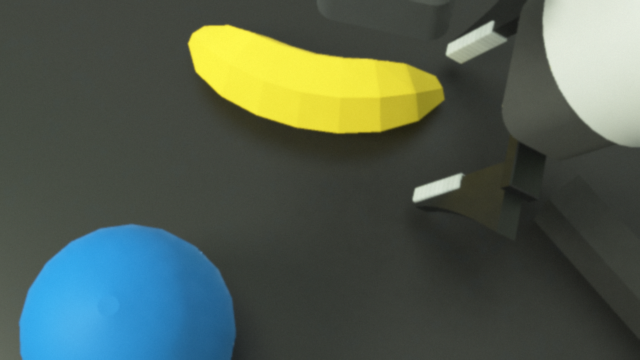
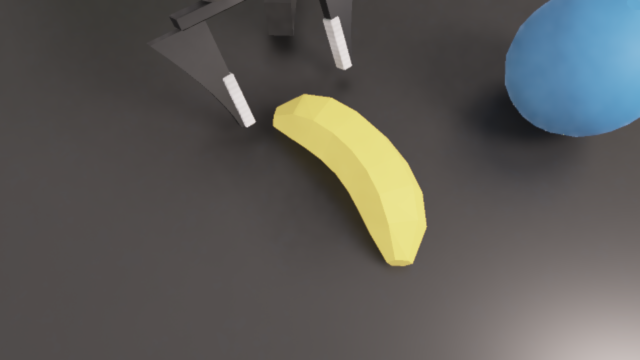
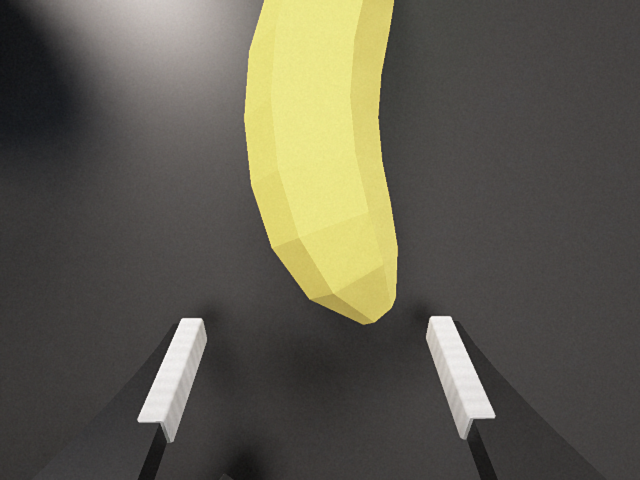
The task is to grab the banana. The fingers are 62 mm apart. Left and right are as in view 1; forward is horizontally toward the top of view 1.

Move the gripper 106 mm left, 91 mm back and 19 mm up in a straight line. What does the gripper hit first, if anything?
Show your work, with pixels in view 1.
Path of the gripper's tip: [438, 124] to [163, 331]
Height above the table: 9 mm to 28 mm
After 13 mm, a finger hits the banana at [434, 76].
Answer: The banana
